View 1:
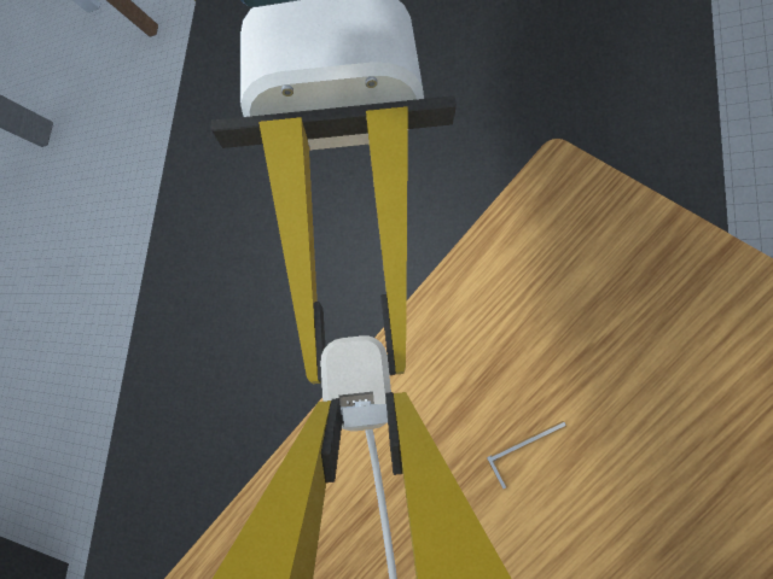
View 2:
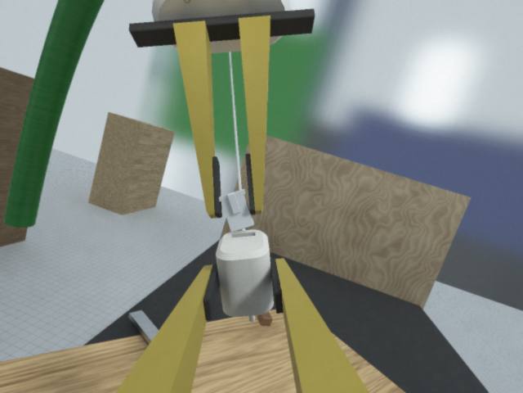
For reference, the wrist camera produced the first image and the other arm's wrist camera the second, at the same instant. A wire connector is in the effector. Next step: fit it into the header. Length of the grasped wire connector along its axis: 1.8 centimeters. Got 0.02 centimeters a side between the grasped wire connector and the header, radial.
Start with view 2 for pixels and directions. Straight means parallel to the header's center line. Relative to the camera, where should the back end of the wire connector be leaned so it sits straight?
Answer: Toward the camera

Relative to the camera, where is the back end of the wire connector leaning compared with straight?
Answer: Away from the camera

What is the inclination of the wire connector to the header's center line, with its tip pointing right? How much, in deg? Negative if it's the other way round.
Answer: 12

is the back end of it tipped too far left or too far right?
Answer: left

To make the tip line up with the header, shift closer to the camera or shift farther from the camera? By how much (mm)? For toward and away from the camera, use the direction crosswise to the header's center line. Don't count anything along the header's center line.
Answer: closer, 4.0 mm

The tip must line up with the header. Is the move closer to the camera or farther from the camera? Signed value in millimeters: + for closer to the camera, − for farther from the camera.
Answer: 4.0

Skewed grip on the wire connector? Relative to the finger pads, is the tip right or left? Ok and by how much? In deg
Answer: right, 12 deg
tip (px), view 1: (357, 413)
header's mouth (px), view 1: (356, 400)
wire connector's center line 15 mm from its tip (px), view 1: (364, 415)
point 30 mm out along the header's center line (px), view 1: (346, 389)
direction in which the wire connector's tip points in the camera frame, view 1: [-0.21, 0.23, 0.95]
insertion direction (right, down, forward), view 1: [0.02, 0.33, 0.94]
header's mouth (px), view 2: (243, 234)
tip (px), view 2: (242, 228)
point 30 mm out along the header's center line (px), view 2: (236, 171)
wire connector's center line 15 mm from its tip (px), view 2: (233, 198)
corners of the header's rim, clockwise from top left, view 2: (231, 234), (255, 232), (255, 235), (230, 237)
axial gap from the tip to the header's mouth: 2.0 mm
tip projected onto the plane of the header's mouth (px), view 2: (243, 232)
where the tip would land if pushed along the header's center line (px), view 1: (357, 413)

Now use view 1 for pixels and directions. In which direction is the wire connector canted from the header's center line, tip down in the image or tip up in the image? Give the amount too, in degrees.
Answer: up, 6 deg
